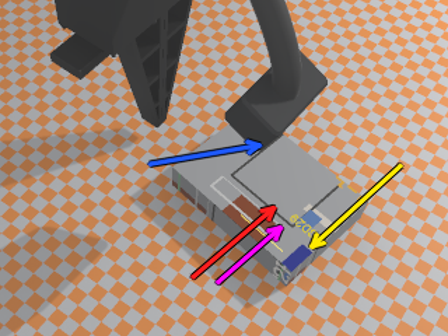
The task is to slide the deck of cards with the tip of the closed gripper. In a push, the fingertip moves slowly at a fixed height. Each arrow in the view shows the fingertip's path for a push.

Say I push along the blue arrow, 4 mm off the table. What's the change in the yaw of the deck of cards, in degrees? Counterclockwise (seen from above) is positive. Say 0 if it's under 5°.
-21
